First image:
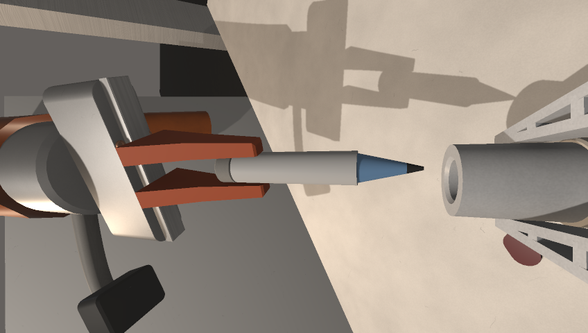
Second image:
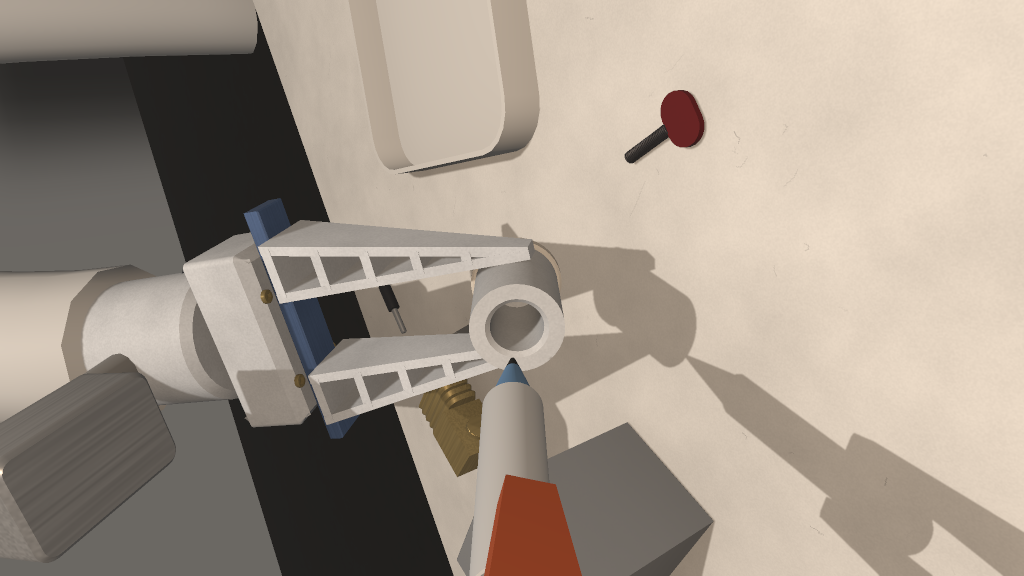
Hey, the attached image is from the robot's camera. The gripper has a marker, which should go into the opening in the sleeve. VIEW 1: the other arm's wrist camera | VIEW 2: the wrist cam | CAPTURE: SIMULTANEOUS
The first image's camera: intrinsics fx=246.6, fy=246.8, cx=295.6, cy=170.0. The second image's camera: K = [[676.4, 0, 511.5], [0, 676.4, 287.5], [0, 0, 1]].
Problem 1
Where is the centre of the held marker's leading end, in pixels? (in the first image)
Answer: (423, 168)

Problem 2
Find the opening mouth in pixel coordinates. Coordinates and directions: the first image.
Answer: (450, 180)

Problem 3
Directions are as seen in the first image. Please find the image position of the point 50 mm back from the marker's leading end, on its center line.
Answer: (306, 167)

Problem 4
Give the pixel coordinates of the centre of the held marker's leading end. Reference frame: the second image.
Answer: (512, 359)

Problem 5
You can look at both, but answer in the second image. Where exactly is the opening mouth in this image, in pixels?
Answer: (517, 328)

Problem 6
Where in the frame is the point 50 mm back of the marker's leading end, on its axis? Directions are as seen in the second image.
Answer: (512, 465)

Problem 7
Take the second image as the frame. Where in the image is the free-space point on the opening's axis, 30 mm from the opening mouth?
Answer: (517, 377)

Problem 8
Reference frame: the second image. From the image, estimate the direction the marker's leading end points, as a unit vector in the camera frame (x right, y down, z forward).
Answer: [0.00, -0.37, 0.93]

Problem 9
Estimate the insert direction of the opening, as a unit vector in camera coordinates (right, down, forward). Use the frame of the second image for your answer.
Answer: [0.00, -0.37, 0.93]

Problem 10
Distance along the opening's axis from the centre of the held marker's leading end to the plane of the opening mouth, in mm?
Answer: 10.3 mm

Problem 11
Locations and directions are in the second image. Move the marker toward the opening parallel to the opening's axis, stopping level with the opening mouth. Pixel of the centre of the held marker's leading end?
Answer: (512, 344)

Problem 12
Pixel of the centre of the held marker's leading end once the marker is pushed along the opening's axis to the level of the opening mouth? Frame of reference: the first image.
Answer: (452, 168)

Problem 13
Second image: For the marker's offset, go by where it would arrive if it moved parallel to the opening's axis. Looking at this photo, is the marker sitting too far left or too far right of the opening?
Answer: It's sitting too far left.

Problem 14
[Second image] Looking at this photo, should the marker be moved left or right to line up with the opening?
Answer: It should be moved right.

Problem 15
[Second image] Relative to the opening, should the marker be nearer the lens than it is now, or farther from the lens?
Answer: Nearer

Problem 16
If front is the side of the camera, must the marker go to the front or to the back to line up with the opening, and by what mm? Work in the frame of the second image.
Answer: To the front, 5.1 mm.
